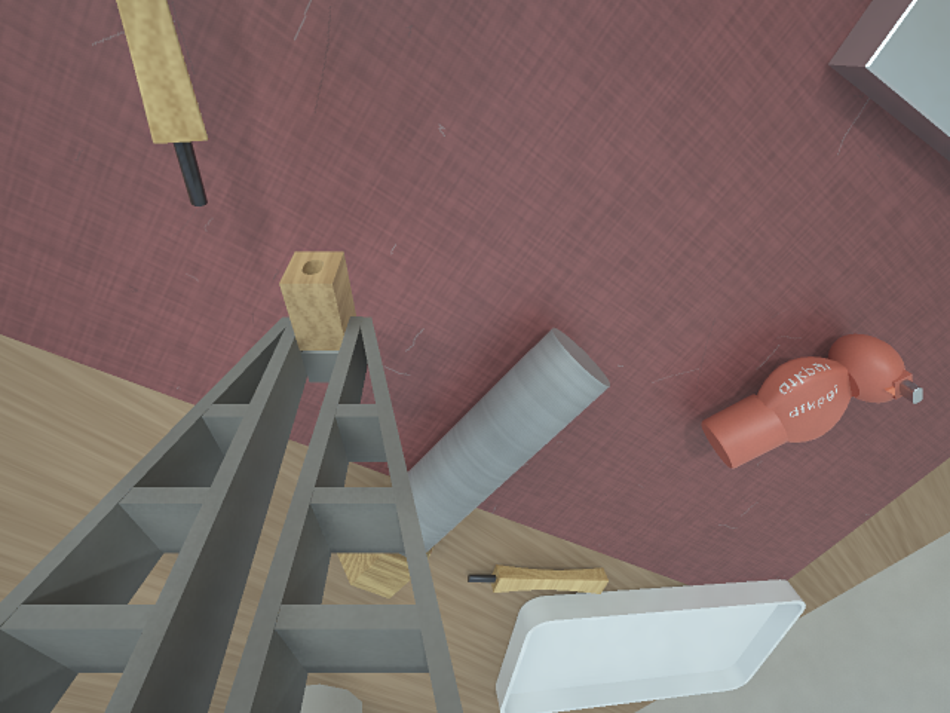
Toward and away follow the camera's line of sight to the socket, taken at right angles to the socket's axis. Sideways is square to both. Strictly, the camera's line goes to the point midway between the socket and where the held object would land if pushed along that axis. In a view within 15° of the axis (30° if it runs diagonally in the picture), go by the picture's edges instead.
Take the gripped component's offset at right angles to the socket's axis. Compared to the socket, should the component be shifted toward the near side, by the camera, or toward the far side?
Toward the near side, 25.6 mm.
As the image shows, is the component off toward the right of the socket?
No
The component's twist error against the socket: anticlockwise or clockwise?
The twist error is anticlockwise.
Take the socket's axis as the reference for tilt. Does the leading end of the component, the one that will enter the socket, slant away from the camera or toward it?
away
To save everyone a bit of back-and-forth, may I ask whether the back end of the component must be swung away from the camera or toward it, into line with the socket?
Away
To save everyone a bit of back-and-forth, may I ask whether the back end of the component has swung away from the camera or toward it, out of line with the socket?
Toward
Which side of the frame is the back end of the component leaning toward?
Right
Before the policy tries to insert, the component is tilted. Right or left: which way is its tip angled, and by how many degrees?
Left, 5 degrees
